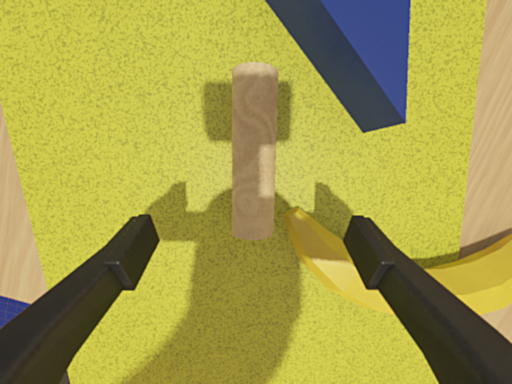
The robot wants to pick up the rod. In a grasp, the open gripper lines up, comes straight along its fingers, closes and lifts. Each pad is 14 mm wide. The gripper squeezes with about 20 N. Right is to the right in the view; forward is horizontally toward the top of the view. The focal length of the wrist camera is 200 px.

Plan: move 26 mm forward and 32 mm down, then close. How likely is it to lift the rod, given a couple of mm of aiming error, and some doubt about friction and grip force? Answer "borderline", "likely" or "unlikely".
borderline
